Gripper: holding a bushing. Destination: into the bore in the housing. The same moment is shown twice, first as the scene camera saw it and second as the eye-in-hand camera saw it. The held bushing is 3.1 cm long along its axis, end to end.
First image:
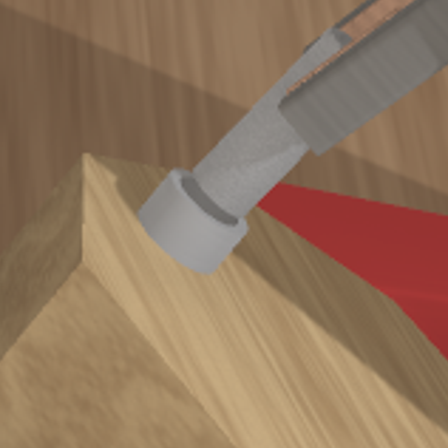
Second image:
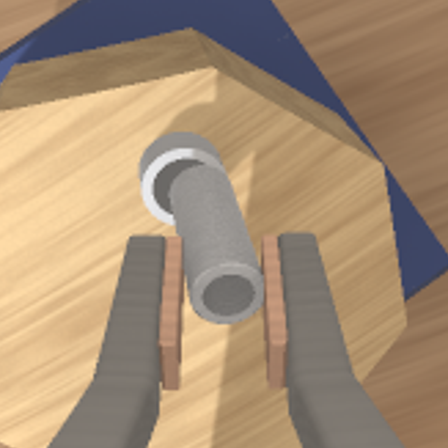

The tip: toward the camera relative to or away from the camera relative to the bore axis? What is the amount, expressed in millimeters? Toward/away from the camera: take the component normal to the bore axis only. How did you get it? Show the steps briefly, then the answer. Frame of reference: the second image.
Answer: The second image: tip at (201,192), bore at (185,188)
The first image: tip at (218,192), bore at (209,201)
Let g be the gap along the axis, d the offset away from the second image's camera, and s the offset to the right in the second image
s ≈ 2.3 mm
In the second image it looks 1.5 mm out along the axis: 0.42 g + 0.91 d - 0.02 s = 1.5
In the first image it looks 2.0 mm out along the axis: 0.95 g + 0.1 d + 0.29 s = 2.0
Solving: g = 1.3 mm, d = 1.1 mm
=> Away, 1.1 mm
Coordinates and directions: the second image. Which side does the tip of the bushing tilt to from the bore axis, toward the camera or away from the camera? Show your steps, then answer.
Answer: If it were straight, the bushing would be seen about 25° from end-on
It's seen about 29° from end-on
Its back end leans 29 - 25 = 4° away from the camera, so its tip points toward the camera
=> Toward
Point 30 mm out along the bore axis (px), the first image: (329,56)
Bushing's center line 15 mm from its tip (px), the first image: (283,125)
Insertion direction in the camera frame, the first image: [-0.62, 0.75, 0.25]
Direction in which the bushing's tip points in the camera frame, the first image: [-0.67, 0.70, 0.25]
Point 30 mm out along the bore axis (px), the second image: (208,271)
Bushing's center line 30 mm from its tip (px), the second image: (227,289)
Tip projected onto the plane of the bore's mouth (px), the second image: (200,190)
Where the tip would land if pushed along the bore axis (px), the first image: (214,198)
